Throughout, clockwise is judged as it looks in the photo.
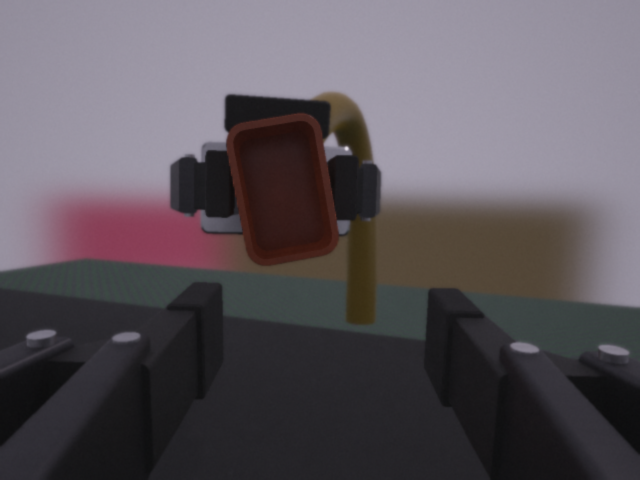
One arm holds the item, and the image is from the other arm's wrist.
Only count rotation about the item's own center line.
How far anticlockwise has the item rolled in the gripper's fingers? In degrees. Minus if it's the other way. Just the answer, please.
12
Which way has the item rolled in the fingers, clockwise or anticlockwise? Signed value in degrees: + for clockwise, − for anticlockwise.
-12
